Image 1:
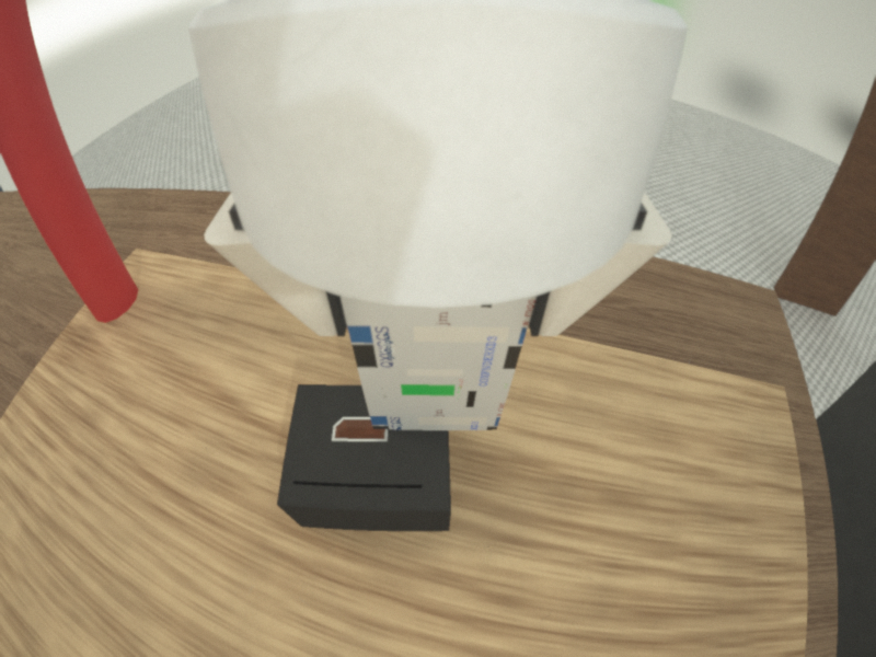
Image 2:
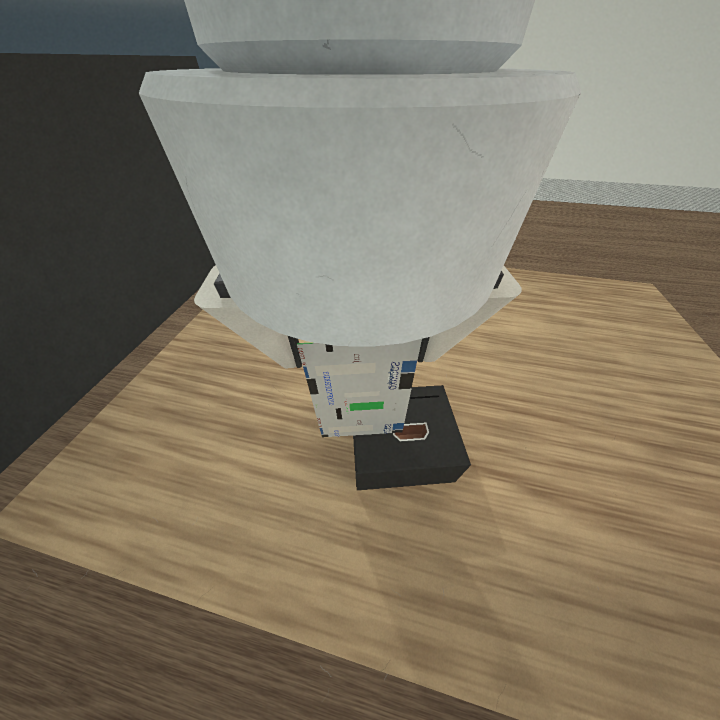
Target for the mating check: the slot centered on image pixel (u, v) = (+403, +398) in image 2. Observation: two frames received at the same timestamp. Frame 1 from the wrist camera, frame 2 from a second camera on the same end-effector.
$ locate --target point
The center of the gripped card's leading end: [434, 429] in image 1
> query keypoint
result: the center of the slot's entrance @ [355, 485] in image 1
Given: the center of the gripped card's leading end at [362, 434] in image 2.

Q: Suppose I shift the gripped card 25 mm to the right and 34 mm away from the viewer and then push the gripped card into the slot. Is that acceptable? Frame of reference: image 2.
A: Yes. It's already straight, so go ahead.
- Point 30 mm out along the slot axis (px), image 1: [341, 456]
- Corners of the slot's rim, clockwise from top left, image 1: [294, 480], [420, 484], [420, 488], [294, 484]
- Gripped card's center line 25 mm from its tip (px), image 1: [435, 401]
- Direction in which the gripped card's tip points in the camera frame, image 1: [-0.02, 0.63, 0.78]
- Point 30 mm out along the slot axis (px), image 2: [409, 373]
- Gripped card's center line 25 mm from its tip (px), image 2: [361, 414]
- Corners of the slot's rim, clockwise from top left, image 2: [367, 400], [438, 395], [438, 397], [368, 401]
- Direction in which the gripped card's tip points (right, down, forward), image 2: [0.02, 0.68, 0.73]
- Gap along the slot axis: 1 mm
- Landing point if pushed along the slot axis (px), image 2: [362, 434]
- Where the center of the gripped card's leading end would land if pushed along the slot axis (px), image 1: [434, 430]
